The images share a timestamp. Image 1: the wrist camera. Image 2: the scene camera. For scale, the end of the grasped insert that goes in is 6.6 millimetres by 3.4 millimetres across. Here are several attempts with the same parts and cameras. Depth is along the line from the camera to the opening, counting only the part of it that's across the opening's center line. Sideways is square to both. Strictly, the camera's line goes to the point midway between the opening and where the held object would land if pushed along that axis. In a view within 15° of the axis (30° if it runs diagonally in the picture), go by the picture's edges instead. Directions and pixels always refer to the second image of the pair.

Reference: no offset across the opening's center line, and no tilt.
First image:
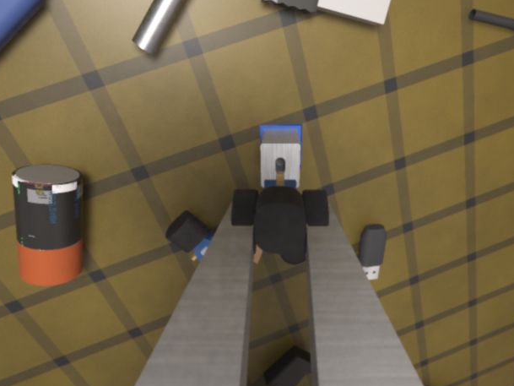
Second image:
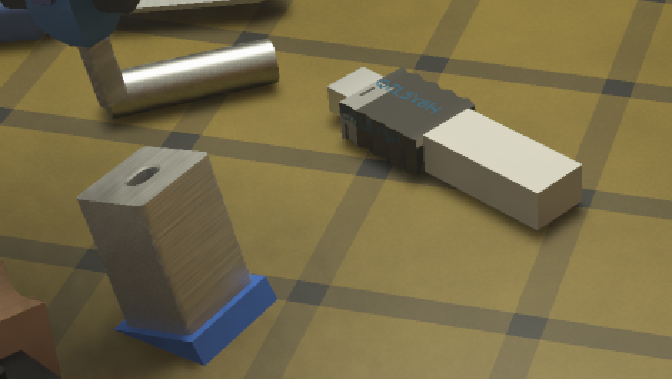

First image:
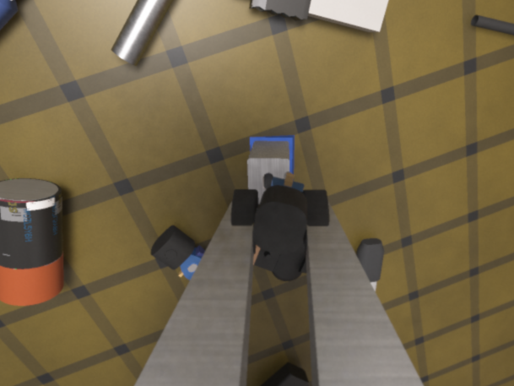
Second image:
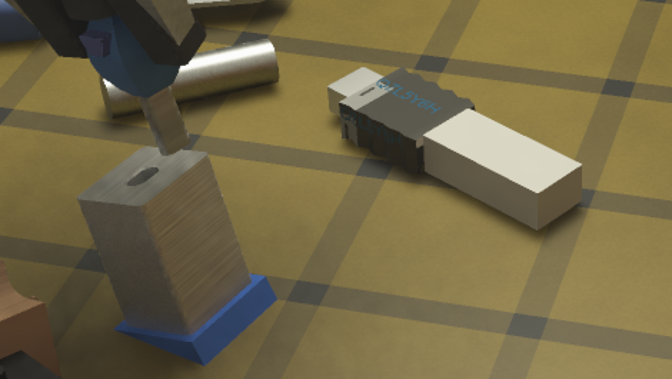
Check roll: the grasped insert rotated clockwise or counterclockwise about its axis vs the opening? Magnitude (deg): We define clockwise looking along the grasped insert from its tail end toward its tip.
clockwise, 12°

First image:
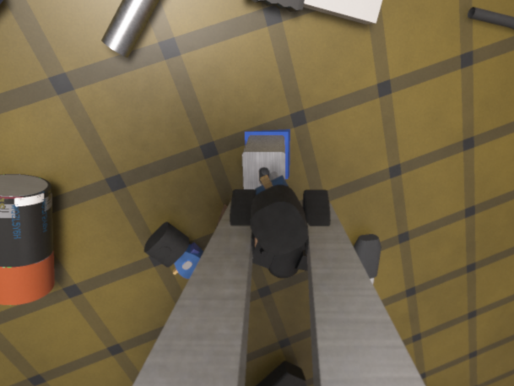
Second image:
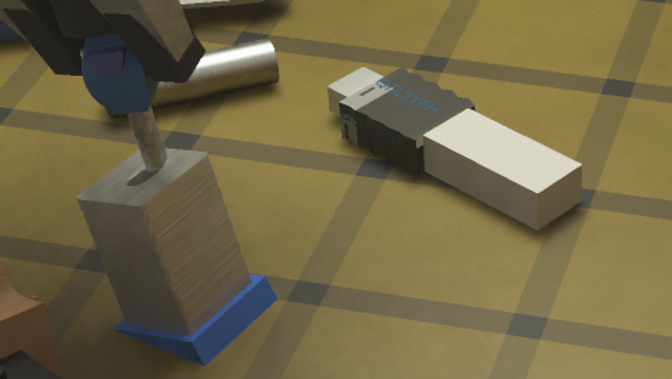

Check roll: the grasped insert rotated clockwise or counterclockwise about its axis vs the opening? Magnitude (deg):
counterclockwise, 28°

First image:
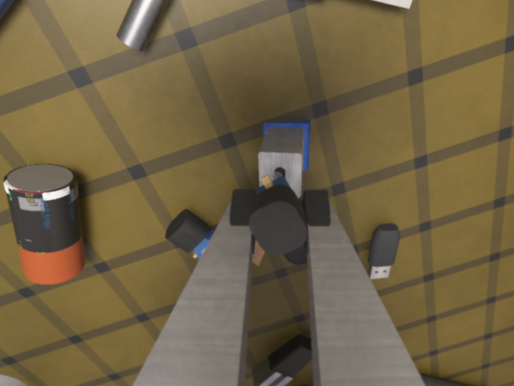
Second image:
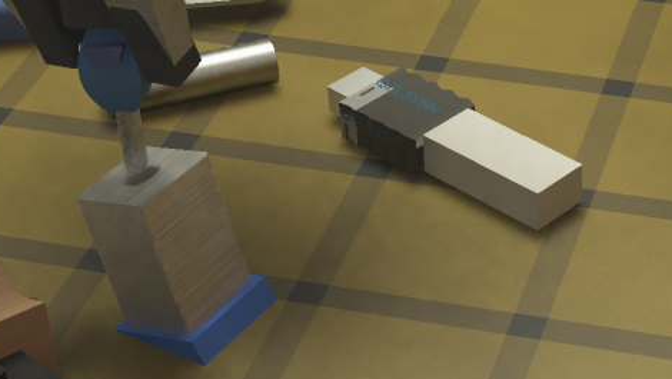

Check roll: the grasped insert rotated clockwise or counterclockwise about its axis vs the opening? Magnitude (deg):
counterclockwise, 28°
